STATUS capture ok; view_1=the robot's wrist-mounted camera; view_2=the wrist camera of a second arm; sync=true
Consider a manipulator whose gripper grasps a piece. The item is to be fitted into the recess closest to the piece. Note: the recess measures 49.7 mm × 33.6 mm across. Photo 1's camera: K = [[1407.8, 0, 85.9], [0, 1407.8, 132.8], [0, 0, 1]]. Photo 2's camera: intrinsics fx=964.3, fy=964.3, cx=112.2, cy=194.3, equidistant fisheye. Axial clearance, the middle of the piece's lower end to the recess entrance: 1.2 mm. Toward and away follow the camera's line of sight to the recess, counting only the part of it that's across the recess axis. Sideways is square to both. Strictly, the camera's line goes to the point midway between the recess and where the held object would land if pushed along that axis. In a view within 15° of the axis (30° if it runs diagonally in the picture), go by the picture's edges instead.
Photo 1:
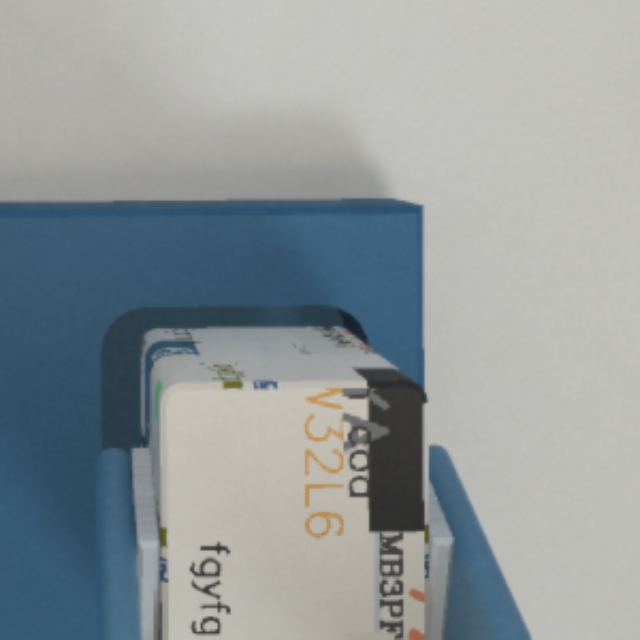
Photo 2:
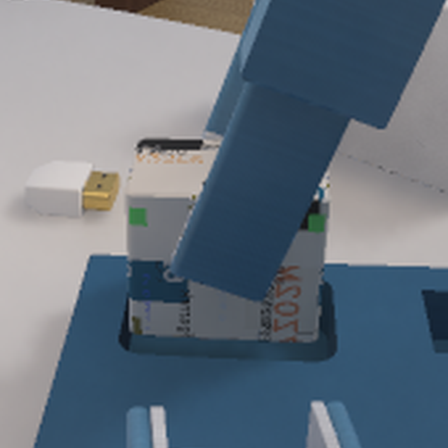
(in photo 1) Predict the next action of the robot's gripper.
It's lined up and straight, so slide it straight in.
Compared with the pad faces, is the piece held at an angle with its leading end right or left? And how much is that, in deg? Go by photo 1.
Left, 1 deg
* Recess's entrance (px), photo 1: (236, 504)
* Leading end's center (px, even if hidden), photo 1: (247, 497)
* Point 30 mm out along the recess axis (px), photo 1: (271, 582)
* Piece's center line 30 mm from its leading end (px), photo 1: (285, 575)
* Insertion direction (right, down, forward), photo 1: [-0.02, -0.01, 1.00]
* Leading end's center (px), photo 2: (225, 306)
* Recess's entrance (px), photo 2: (229, 313)
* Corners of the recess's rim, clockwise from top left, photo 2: (133, 269), (331, 277), (338, 362), (115, 352)
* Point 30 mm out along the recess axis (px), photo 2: (233, 202)
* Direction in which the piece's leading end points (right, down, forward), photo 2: [0.04, 0.87, 0.49]
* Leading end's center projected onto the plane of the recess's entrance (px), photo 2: (225, 310)
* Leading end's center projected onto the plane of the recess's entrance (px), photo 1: (246, 494)
